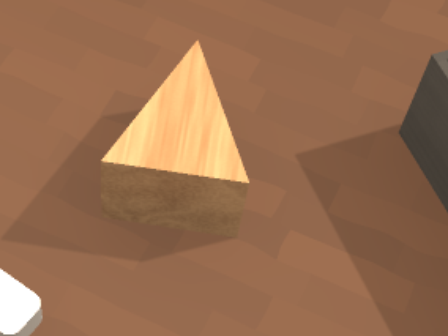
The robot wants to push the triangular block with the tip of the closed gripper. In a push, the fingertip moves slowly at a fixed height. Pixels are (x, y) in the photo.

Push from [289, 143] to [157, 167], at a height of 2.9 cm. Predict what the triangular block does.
It slides, and turns clockwise by about 50° (seen from above).
